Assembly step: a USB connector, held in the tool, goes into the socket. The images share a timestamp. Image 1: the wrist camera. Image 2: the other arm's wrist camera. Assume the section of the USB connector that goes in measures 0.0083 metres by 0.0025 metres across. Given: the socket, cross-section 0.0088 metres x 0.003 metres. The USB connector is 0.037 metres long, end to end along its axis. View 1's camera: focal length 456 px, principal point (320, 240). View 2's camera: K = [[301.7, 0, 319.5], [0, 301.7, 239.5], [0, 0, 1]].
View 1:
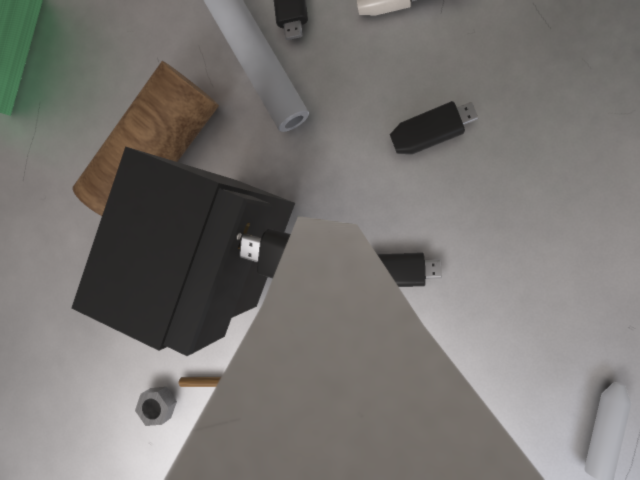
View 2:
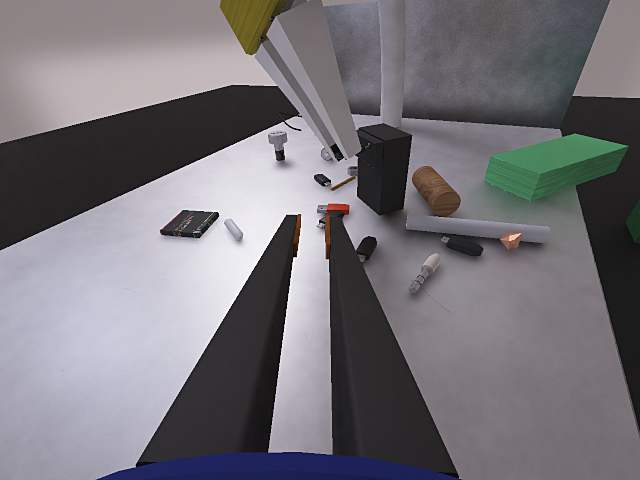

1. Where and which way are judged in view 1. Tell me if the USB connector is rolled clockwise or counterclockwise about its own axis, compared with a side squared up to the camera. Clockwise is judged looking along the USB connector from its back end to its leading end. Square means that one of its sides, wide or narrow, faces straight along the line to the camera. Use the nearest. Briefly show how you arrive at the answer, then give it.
Across its leading end, its midline runs from (241, 256) to (243, 233)
Square to the camera, that would run from (238, 258) to (245, 232)
So it's rolled about 30° counterclockwise
=> Counterclockwise
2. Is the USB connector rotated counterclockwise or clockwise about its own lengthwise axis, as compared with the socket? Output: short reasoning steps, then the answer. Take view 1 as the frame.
Across its leading end, its midline runs from (241, 256) to (243, 233)
Matched to the socket, that would run from (238, 258) to (245, 232)
So it's rolled about 23° counterclockwise
=> Counterclockwise
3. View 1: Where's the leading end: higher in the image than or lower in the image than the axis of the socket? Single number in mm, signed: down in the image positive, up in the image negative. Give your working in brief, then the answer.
Leading end at (242, 245), socket at (243, 236)
Gap along the axis ≈ 0.5 mm
Pushed straight in, it lands at (240, 244)
Its miss has a component of 9.2 px down in the image
Scale that way ≈ 3.25 px/mm
Offset = 9.2 / 3.25 = 2.8 mm
=> 2.8
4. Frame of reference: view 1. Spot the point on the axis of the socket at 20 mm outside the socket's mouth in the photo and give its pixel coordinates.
(302, 260)
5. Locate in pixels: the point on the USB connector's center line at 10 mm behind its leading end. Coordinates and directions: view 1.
(272, 253)
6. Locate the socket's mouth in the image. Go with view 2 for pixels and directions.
(369, 148)
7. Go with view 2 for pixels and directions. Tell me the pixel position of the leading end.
(367, 147)
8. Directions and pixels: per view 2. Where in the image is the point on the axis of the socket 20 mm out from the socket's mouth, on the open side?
(351, 151)
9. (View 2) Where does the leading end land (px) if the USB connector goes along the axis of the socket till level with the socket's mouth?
(367, 147)
